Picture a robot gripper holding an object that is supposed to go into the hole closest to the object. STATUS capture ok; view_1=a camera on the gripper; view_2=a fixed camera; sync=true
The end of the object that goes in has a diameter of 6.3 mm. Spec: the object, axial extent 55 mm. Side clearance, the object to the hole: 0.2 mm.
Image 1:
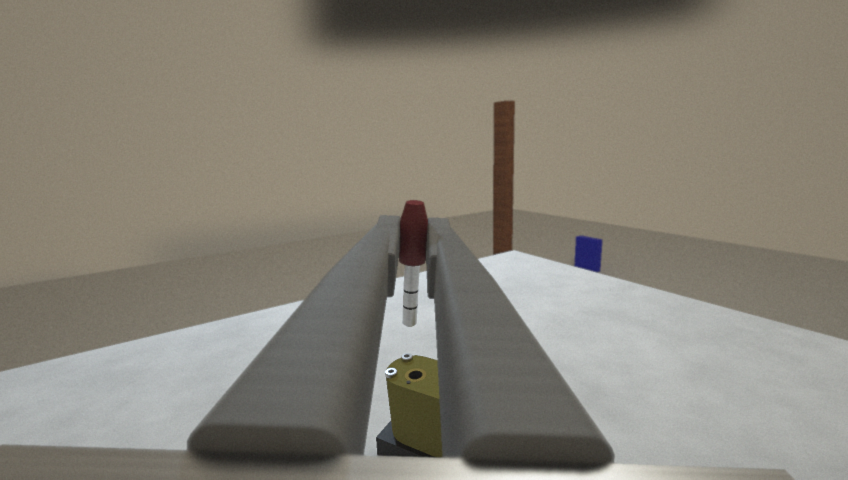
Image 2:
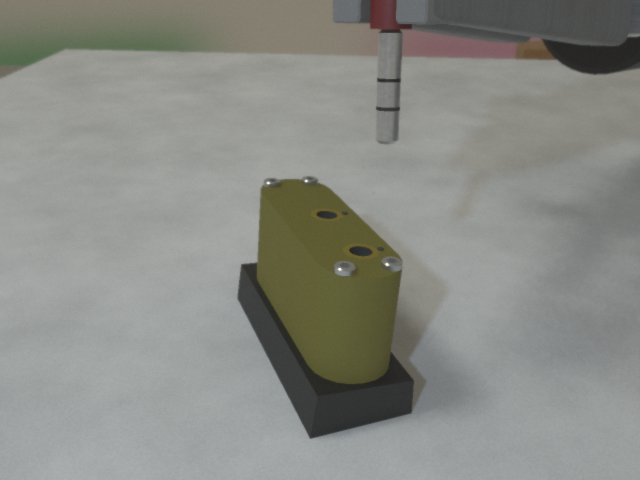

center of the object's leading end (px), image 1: [409, 324]
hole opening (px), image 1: [415, 375]
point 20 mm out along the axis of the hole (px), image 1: [411, 337]
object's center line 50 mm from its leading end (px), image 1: [414, 214]
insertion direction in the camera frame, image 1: [0.08, 0.95, 0.30]
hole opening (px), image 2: [360, 251]
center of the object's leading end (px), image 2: [386, 142]
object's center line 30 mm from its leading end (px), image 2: [390, 29]
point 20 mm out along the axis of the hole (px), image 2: [368, 185]
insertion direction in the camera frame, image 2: [-0.08, 0.91, 0.41]
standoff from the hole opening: 30.8 mm
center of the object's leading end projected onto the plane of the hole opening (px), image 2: [374, 244]
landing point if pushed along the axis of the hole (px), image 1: [415, 384]

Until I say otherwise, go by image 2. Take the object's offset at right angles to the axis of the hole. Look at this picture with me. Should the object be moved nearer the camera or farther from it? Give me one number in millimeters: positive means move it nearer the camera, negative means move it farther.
+5.7 mm

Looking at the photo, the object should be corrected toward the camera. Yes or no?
Yes

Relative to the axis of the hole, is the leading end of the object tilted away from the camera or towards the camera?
towards

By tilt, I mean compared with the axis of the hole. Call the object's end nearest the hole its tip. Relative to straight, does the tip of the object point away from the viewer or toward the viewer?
toward

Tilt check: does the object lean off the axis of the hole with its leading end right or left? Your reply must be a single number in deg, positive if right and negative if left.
+4.7

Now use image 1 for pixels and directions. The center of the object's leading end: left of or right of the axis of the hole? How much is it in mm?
left, 0.5 mm

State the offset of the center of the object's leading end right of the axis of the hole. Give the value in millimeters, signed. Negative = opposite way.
-0.5
